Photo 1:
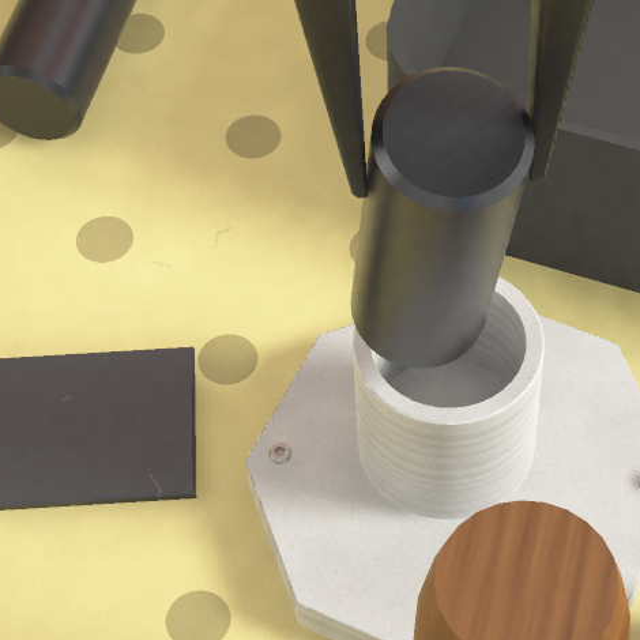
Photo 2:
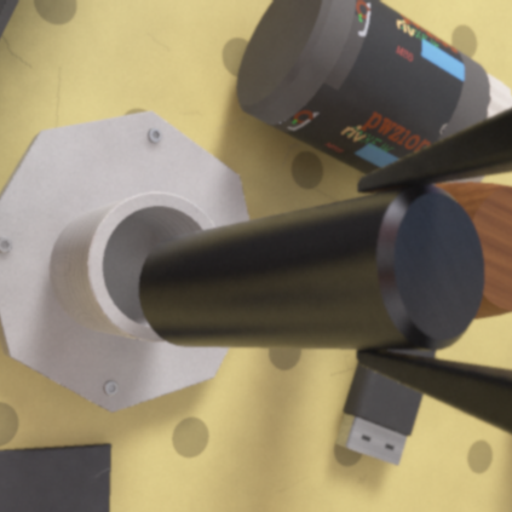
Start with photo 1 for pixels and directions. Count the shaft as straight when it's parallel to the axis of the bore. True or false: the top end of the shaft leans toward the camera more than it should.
True
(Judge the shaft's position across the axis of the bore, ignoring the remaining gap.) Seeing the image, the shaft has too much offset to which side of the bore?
The left
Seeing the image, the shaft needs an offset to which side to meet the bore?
The right
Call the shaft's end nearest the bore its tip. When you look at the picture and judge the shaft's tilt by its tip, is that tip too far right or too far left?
The tip is too far left.
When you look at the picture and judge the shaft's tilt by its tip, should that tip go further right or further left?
The tip should go further right.
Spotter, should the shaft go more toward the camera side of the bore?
No
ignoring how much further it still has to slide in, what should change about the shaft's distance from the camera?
make it farther
